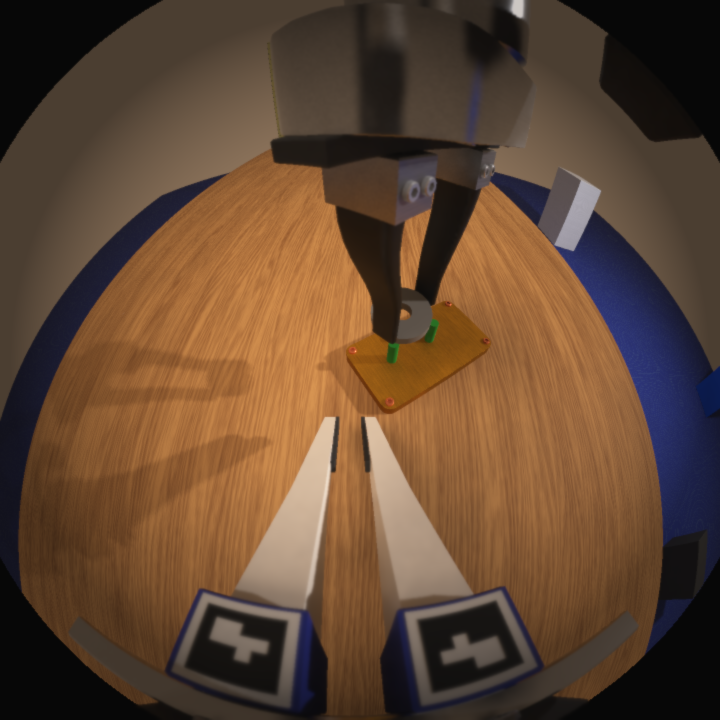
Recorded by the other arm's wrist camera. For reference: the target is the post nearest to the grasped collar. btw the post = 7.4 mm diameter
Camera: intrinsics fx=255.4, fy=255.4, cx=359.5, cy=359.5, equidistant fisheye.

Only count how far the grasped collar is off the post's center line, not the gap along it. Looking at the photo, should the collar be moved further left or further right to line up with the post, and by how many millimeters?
Further left, 1.7 mm

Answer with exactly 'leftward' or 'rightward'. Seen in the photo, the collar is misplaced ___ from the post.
rightward

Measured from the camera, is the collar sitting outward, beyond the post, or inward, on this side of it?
Inward

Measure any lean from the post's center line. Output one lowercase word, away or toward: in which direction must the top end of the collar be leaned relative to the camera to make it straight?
away

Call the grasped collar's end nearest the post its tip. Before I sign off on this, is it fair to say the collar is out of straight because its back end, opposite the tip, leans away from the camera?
No

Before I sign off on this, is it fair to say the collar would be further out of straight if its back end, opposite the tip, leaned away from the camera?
No
